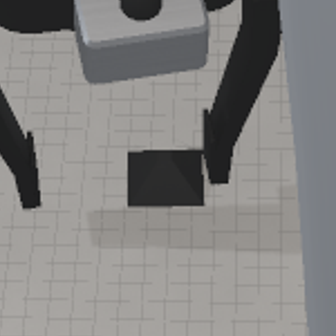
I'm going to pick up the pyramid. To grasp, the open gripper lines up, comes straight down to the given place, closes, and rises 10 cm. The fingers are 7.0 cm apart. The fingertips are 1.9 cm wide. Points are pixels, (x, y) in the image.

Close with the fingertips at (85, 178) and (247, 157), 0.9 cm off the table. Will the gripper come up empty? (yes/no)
yes
